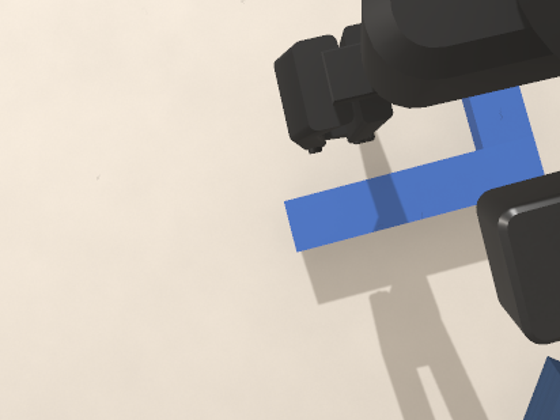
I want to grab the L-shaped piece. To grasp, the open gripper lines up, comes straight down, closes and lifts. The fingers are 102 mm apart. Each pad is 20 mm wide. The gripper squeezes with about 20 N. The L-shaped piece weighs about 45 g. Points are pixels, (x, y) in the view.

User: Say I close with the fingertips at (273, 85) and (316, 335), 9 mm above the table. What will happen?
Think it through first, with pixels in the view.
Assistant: Way in: clear.
The fingers overlap it by 8 mm from their tips.
Width at the pads: 20 mm
Once gripped, the pads press on it head-on.
Weight: about 45 g
Center of mass: (436, 163), 59 mm horizontally from the middle of where it's gripped
The pads can hold that.
Answer: It's held firmly, and lifts cleanly.
